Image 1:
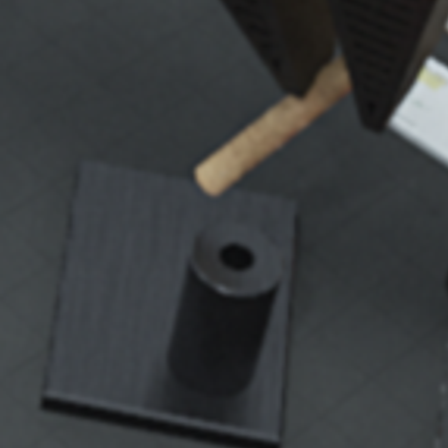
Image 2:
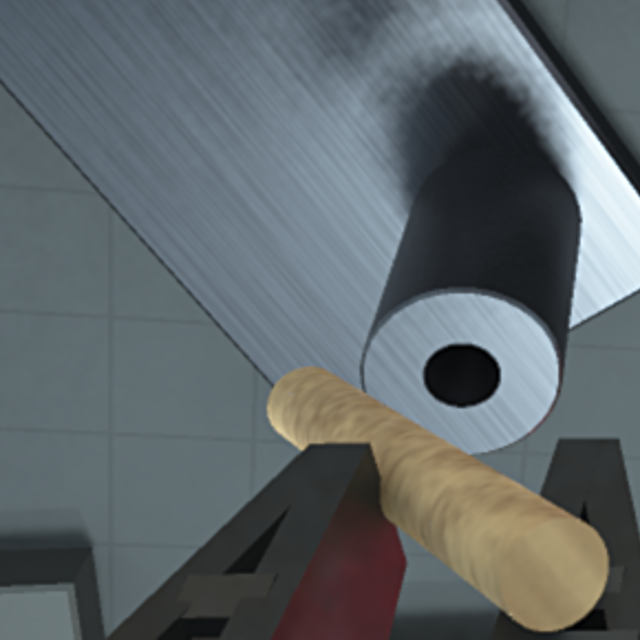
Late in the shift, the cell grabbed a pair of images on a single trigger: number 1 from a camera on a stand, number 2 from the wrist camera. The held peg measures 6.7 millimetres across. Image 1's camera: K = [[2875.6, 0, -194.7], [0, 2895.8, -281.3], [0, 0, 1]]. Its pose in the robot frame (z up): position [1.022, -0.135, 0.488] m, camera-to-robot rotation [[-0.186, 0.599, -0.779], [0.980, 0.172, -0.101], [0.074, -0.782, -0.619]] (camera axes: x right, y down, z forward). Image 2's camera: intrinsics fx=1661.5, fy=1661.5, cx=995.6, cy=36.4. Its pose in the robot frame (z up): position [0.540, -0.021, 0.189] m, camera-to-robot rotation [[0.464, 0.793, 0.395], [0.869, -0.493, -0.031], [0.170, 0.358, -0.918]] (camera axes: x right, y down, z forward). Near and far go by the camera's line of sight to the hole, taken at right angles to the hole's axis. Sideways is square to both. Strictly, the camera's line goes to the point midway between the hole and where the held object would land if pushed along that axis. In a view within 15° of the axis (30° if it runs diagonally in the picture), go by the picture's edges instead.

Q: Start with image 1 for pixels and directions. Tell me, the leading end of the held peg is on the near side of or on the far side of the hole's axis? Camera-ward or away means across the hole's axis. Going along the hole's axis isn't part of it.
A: far side
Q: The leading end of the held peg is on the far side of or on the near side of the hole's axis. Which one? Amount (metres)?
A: far side, 0.009 m
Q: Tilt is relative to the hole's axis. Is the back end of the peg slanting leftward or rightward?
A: It slants rightward.
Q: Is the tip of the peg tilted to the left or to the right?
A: The tip is tilted to the left.
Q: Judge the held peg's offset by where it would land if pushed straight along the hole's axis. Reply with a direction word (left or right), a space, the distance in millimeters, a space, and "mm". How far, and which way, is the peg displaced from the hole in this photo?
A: left 9 mm
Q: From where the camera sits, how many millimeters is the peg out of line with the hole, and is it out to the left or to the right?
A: 9 mm, to the left
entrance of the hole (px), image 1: (237, 257)
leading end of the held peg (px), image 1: (208, 180)
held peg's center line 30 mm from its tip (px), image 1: (308, 102)
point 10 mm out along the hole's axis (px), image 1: (245, 224)
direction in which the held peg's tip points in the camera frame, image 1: [-0.60, 0.61, 0.52]
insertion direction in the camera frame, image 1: [-0.07, 0.78, 0.62]
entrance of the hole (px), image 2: (462, 375)
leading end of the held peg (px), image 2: (306, 403)
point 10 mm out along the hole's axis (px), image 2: (448, 433)
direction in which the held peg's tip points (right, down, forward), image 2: [-0.58, 0.02, 0.82]
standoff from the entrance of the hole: 0.010 m
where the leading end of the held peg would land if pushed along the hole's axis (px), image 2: (328, 344)
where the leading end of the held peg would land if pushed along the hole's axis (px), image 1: (200, 214)
